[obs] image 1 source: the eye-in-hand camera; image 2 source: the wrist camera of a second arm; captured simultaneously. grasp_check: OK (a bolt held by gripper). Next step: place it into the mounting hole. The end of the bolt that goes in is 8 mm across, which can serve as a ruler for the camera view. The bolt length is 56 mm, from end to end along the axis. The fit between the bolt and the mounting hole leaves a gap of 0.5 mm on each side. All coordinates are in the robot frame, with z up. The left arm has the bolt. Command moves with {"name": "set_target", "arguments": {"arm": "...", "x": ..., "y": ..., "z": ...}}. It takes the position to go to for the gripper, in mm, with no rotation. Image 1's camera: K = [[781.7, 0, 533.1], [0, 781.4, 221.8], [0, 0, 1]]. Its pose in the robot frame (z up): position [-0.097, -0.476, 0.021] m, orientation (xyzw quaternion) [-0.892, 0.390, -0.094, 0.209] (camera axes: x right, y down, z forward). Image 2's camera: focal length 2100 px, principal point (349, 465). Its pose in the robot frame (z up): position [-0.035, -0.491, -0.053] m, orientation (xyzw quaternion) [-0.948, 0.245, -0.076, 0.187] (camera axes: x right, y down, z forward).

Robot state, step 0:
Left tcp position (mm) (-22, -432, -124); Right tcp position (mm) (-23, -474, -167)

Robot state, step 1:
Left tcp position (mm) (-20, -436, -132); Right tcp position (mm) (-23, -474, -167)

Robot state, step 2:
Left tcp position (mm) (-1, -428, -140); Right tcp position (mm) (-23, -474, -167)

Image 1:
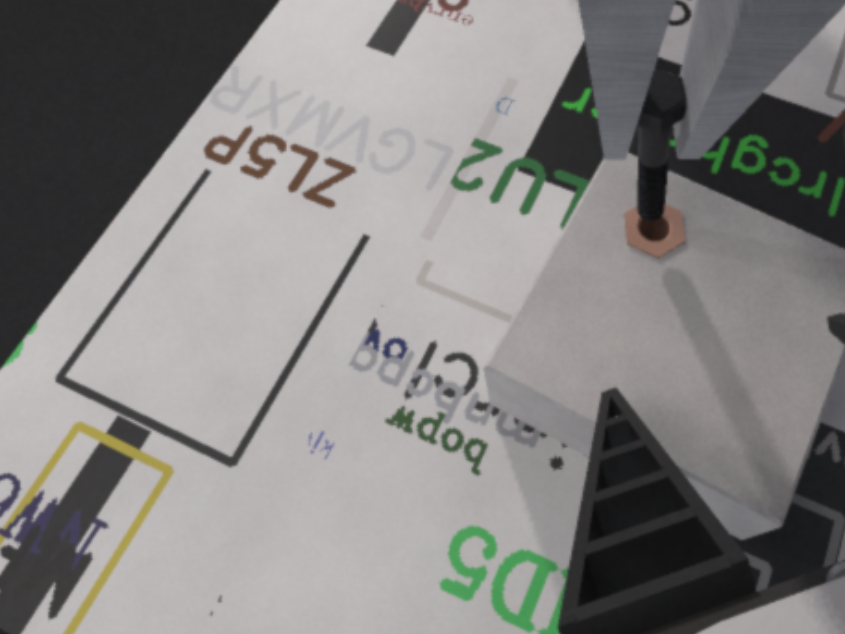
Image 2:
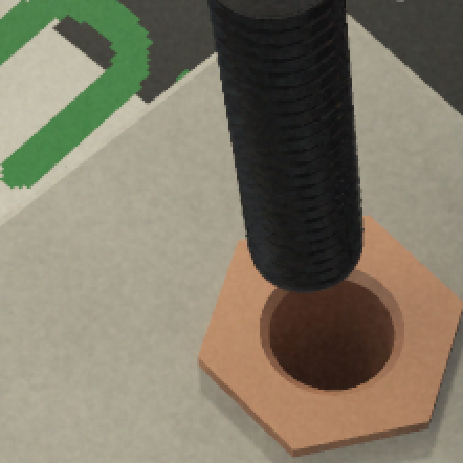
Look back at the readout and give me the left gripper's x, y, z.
(-1, -428, -140)

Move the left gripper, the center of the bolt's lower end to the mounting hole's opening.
{"name": "set_target", "arguments": {"arm": "left", "x": 0, "y": -430, "z": -150}}

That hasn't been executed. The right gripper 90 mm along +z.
{"name": "set_target", "arguments": {"arm": "right", "x": -23, "y": -474, "z": -77}}
